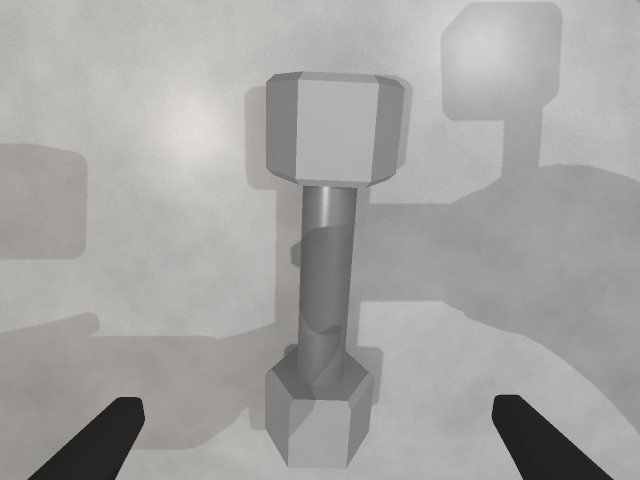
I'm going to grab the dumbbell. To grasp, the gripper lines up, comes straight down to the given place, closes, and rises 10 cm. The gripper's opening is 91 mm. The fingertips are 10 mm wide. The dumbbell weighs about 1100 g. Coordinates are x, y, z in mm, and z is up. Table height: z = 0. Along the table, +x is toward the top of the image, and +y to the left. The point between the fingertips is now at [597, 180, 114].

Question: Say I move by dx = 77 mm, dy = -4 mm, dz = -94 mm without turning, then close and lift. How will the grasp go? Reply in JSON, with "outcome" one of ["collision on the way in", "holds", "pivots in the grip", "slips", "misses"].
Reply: {"outcome": "pivots in the grip"}

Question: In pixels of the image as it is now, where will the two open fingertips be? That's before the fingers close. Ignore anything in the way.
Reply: [219, 102] and [433, 101]

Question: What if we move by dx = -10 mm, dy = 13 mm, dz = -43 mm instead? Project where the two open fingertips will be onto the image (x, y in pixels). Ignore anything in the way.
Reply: [158, 348] and [405, 346]

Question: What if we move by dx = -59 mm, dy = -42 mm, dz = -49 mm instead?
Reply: [309, 439] and [524, 437]
